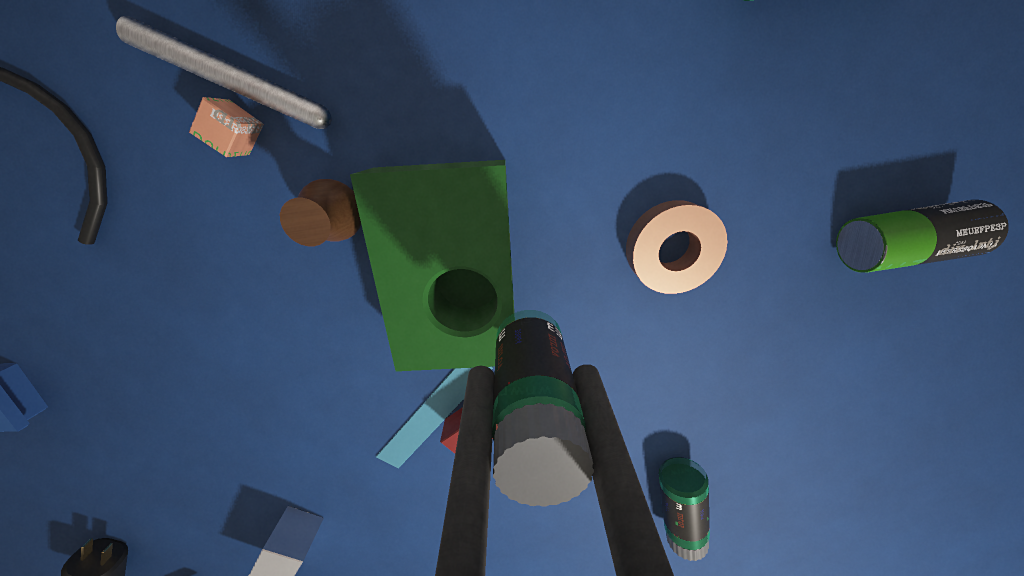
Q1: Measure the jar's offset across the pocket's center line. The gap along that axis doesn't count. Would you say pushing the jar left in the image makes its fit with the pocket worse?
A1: No
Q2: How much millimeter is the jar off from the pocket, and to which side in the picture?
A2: 31 mm to the right
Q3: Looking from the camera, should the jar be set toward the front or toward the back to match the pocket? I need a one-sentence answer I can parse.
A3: It should be set toward the front.
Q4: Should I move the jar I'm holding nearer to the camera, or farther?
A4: I should move it nearer.
